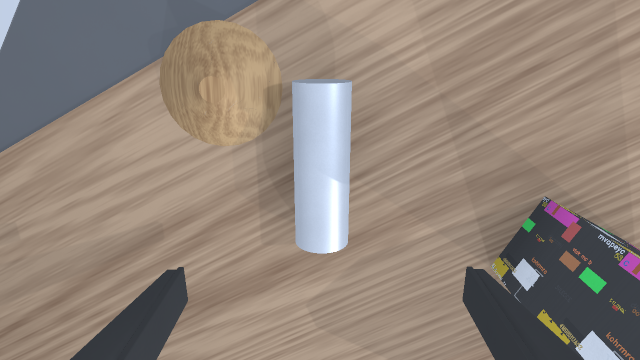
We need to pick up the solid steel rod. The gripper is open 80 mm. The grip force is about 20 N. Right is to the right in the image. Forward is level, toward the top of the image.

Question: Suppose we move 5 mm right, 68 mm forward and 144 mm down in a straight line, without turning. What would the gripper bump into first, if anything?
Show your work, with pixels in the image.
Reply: Path of the gripper's tip: (324, 283) to (332, 41)
Height above the table: 133 mm to -11 mm
After 138 mm, a finger hits the cone at (252, 67).
Answer: The cone
